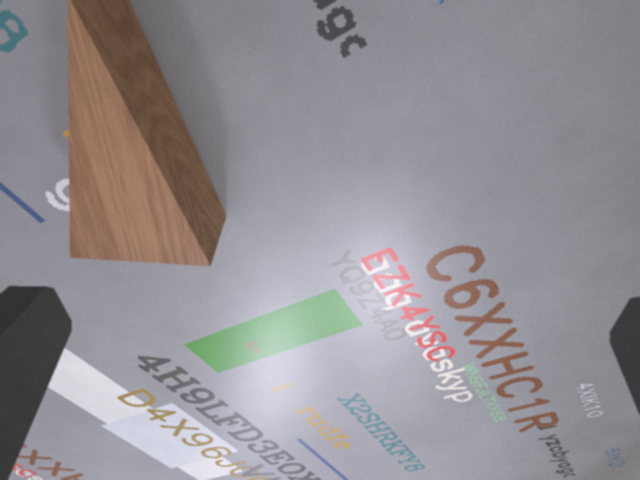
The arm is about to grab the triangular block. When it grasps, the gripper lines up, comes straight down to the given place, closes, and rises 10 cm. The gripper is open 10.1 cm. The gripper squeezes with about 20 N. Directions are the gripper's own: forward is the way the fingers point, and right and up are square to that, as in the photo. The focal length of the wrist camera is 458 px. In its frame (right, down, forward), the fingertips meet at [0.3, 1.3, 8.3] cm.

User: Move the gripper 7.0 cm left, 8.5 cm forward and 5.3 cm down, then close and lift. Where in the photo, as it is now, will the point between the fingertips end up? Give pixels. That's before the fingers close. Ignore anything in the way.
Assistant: [164, 236]

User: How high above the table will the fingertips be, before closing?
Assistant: 1.2 cm

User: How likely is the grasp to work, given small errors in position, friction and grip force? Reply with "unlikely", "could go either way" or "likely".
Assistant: likely
